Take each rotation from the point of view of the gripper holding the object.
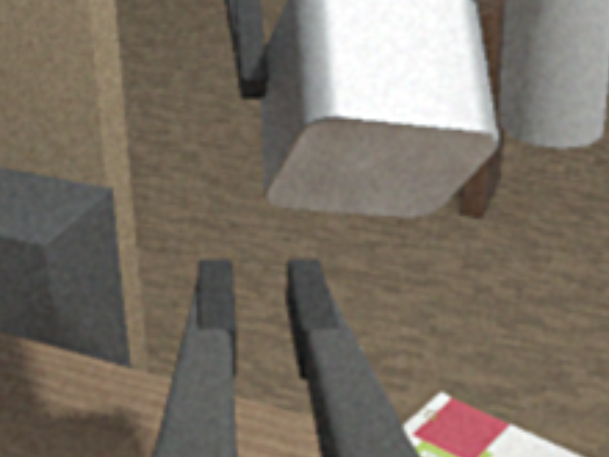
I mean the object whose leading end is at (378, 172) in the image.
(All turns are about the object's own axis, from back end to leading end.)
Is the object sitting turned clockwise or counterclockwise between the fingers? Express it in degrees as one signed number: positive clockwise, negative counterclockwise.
-12

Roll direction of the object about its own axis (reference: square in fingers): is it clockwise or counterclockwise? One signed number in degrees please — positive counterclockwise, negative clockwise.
12
